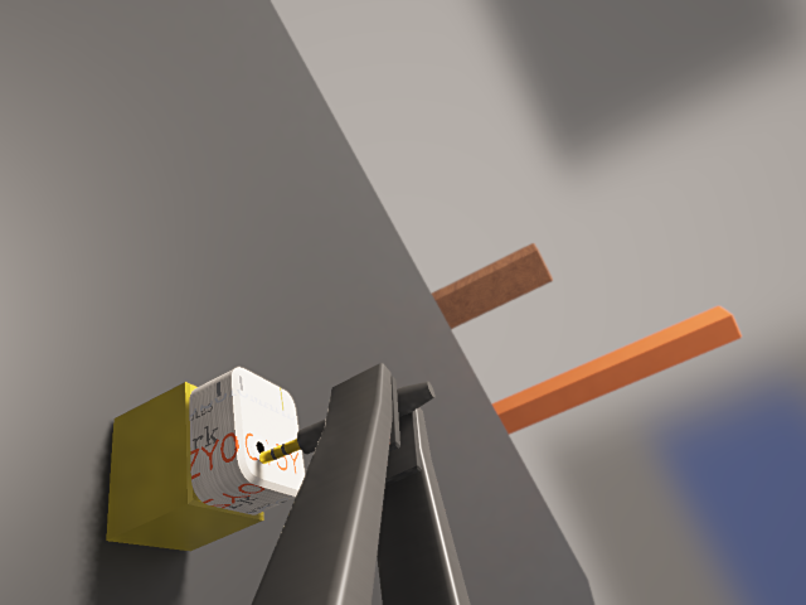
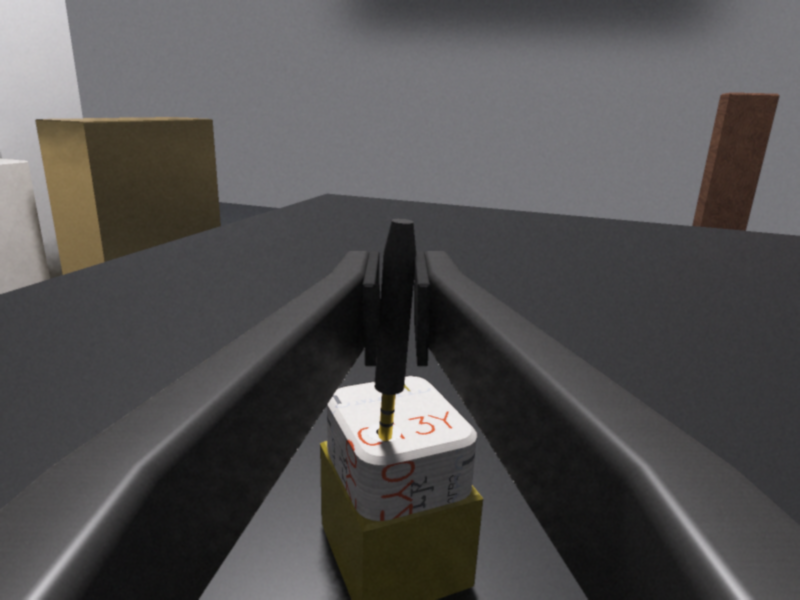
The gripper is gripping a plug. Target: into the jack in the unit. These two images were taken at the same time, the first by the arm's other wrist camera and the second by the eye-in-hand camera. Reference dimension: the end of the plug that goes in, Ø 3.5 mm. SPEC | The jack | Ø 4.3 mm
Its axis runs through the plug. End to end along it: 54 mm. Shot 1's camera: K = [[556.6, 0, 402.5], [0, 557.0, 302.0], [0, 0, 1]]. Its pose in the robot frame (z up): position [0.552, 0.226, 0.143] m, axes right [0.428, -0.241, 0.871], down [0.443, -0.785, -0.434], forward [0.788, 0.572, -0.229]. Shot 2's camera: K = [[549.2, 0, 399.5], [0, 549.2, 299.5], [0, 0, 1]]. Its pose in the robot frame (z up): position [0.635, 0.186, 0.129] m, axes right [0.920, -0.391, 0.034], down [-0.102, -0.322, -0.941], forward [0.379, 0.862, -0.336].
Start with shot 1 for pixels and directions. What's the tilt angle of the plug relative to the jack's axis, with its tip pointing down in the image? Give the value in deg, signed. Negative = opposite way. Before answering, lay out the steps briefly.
Tip at (261, 459)
50 mm back along its center line: (419, 394)
If it were straight, that would be at (415, 389)
The difference has a component of 6.3 px down in the image
At about 3.82 px/mm, that's 6.3 / 3.82 = 1.6 mm
Its tail end leans asin(1.6 / 50) = 2° that way, so its tip points up in the image
Answer: -2

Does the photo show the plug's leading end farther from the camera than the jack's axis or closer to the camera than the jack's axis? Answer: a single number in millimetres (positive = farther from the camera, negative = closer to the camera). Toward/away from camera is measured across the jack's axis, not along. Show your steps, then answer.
Shot 1: tip at (261, 459), jack at (260, 448)
Shot 2: tip at (385, 438), jack at (384, 432)
Let g be the gap along the axis, d the offset away from shot 1's camera, and s the offset downward in shot 1
s ≈ 3.0 mm
In shot 1 it looks -0.8 mm out along the axis: 0.85 g + 0.53 d - 0.01 s = -0.8
In shot 2 it looks 0.3 mm across the axis (right is positive): 0.64 d + 0.77 s = 0.3
Solving: g = 1.1 mm, d = -3.1 mm
Answer: -3.1

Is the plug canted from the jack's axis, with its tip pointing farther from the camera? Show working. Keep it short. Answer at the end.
If it were straight, the plug would be seen about 58° from end-on
It's seen about 59° from end-on
Its tail end leans 59 - 58 = 1° farther from the camera, so its tip points closer to the camera
Answer: No

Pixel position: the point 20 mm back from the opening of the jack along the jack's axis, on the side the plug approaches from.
(317, 421)

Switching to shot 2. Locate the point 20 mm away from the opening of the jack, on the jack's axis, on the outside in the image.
(386, 360)

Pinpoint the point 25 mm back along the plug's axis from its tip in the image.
(392, 344)

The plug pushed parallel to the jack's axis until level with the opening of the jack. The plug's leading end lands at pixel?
(385, 442)

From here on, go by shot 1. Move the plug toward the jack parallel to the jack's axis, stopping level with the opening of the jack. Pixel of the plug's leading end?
(258, 460)

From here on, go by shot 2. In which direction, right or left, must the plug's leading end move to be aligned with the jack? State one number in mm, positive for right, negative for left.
-0.3
